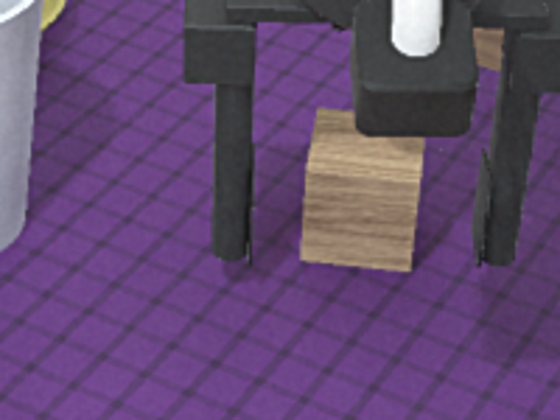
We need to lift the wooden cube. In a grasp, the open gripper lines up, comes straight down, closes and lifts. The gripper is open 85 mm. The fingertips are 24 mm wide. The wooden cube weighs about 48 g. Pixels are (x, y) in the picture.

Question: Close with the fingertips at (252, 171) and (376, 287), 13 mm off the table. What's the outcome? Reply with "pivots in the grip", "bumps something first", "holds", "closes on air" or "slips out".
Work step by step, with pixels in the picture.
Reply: Way in: clear.
The fingers overlap it by 30 mm from their tips.
They meet a corner or a slope.
That's too steep for friction to hold.
Answer: slips out
